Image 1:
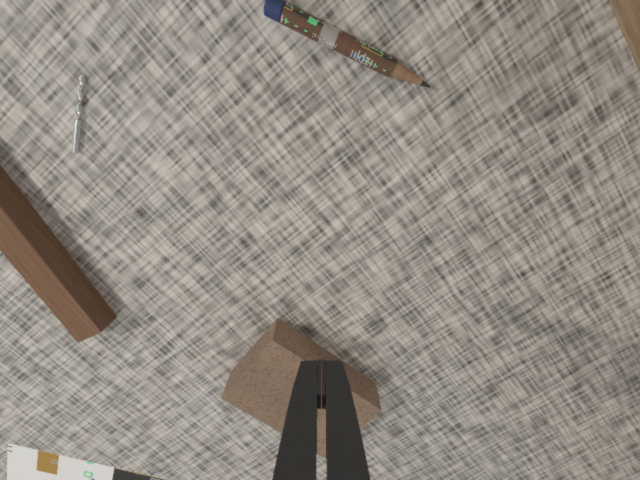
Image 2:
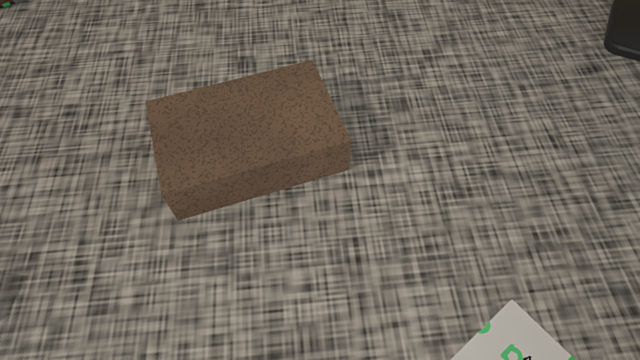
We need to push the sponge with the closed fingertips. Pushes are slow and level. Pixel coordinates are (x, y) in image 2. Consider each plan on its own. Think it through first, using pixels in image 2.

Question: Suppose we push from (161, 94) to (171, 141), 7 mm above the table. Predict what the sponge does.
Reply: Center of mass: (248, 136)
Looking along the push, its line passes 47 mm right of the center of mass.
Pushing on the right turns it counterclockwise.
Answer: It slides, and turns counterclockwise by about 20° (seen from above).

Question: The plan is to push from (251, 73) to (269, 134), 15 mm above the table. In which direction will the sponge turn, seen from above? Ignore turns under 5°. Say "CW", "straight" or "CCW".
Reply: Center of mass: (248, 136)
Looking along the push, its line passes 13 mm left of the center of mass.
Pushing on the left turns it clockwise.
Answer: CW

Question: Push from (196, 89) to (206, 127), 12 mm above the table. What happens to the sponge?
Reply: Center of mass: (248, 136)
Looking along the push, its line passes 23 mm right of the center of mass.
Pushing on the right turns it counterclockwise.
Answer: It slides, and turns counterclockwise by about 20° (seen from above).
